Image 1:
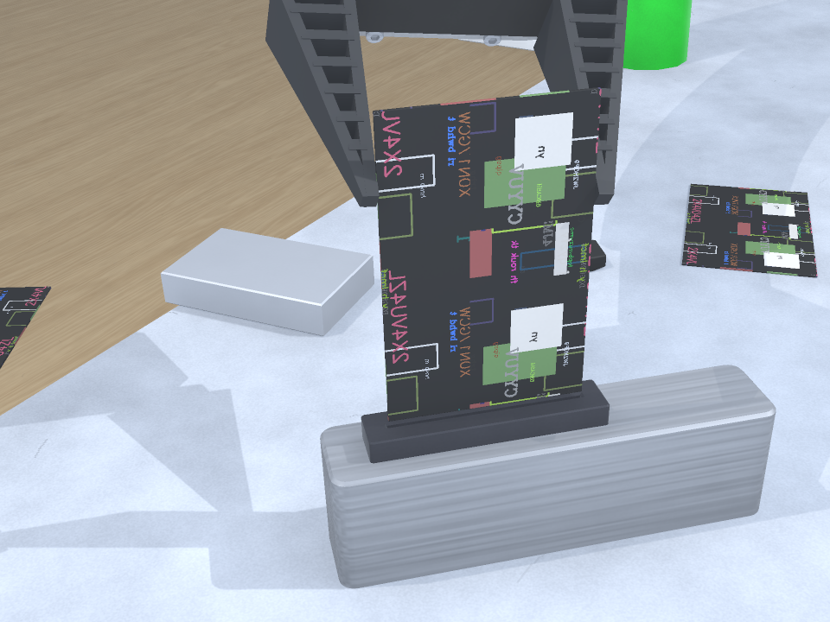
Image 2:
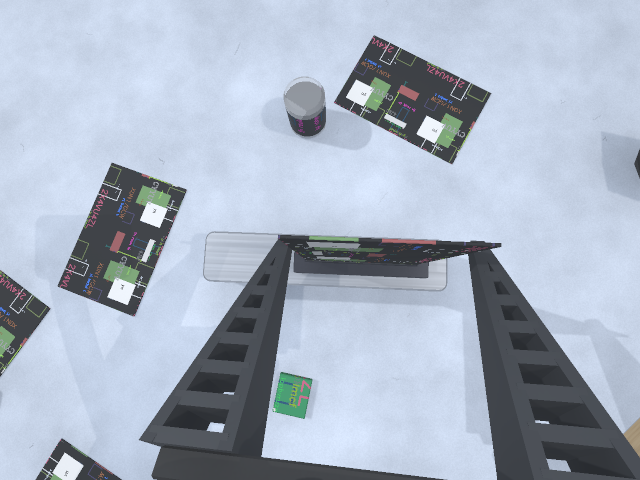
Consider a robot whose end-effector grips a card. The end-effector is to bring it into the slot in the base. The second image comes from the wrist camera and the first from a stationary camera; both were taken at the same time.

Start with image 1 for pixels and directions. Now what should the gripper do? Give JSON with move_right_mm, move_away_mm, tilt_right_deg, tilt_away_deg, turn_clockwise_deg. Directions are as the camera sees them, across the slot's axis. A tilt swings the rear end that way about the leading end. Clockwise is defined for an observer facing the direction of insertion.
{"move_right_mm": -0.1, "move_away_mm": 0.0, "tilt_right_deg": 0, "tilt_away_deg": 0, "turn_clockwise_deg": 0}
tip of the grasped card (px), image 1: [486, 405]
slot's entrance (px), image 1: [485, 409]
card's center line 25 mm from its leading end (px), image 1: [487, 326]
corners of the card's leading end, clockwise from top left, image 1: [393, 419], [575, 390], [576, 392], [393, 421]
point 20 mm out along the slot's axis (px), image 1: [485, 347]
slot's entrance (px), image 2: [360, 261]
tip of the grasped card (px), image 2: [360, 261]
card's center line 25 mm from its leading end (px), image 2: [365, 258]
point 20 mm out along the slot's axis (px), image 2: [364, 259]
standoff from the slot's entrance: 1 mm
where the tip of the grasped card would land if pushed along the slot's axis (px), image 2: [360, 261]
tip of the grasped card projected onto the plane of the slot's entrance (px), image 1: [486, 409]
